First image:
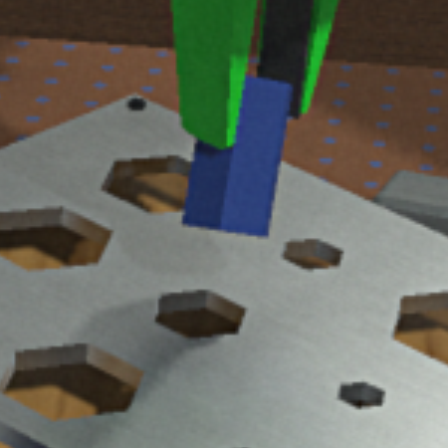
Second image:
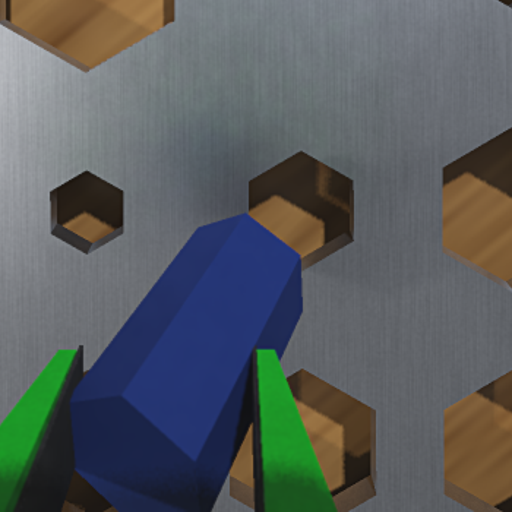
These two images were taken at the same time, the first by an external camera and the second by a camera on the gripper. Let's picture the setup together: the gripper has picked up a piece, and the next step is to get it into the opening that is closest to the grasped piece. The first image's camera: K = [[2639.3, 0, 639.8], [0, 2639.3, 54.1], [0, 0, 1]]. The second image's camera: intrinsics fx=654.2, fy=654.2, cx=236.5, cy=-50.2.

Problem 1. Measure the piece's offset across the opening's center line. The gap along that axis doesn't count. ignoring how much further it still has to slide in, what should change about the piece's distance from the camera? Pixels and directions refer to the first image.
make it closer
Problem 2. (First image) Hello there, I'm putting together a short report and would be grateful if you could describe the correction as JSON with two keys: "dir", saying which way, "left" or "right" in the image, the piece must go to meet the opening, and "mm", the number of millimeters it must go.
{"dir": "left", "mm": 4.1}
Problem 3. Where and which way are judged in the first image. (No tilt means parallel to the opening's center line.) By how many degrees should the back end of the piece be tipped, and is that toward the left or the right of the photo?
3°, toward the left.
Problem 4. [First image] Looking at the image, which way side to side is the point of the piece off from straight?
Left
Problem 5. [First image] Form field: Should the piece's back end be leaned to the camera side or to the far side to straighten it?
The back end should be leaned 30° to the camera side.
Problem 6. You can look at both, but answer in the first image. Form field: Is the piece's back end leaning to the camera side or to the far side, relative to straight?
The back end leans 30° to the far side.
